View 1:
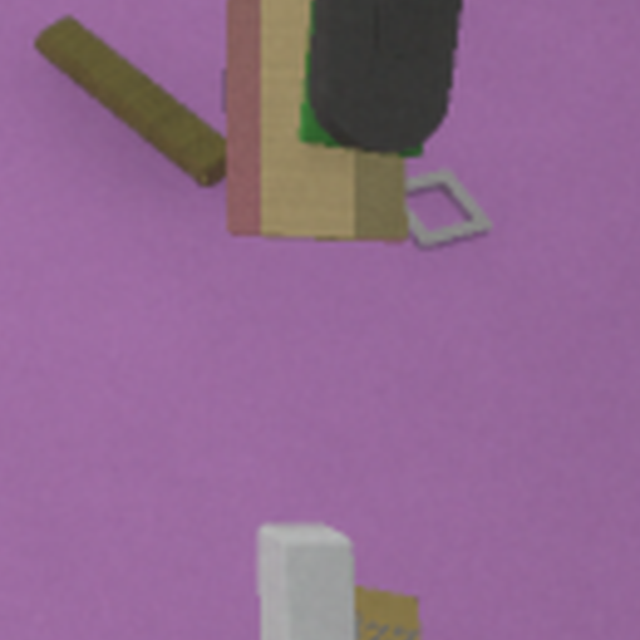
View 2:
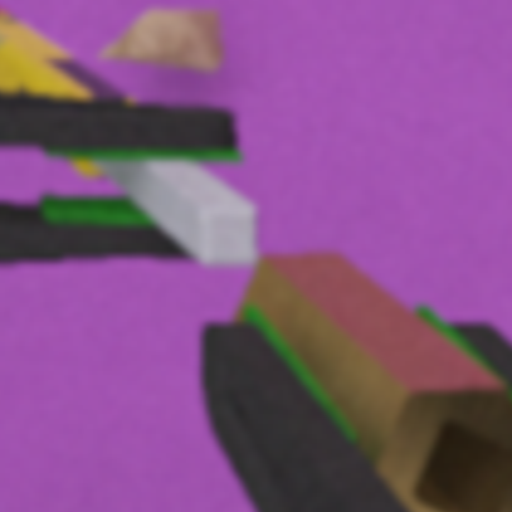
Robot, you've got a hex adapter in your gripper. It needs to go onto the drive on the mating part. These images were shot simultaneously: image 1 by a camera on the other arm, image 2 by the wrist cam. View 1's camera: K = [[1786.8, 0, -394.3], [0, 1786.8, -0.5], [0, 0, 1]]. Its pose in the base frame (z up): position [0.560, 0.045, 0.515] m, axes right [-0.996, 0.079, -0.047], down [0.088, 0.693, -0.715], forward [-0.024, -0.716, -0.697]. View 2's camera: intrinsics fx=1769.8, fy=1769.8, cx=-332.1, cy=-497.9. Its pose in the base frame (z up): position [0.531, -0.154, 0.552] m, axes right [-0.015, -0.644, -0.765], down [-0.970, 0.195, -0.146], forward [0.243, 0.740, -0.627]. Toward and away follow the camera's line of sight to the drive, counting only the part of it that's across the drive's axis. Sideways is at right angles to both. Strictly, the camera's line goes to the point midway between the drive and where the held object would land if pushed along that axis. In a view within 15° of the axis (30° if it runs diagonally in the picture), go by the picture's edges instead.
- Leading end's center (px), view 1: (315, 238)
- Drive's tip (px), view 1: (303, 528)
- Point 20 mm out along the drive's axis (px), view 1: (295, 302)
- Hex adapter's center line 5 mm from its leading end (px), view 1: (315, 183)
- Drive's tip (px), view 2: (231, 237)
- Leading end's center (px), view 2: (304, 321)
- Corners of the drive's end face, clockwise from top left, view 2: (207, 212), (254, 212), (256, 262), (209, 262)
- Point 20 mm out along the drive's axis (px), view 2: (294, 287)
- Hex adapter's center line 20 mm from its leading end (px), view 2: (387, 401)
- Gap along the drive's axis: 25.8 mm
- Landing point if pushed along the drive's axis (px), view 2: (222, 252)
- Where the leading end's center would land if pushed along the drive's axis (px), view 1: (326, 531)

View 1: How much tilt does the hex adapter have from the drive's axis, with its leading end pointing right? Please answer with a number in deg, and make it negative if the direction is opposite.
-2

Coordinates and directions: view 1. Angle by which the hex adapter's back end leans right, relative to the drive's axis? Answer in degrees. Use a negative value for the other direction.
2

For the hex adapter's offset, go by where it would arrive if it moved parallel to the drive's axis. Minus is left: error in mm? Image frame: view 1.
1.9 mm

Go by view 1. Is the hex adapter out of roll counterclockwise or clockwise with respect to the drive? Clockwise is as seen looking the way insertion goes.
Clockwise

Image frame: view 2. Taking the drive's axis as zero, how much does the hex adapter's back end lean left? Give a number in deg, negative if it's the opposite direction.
0
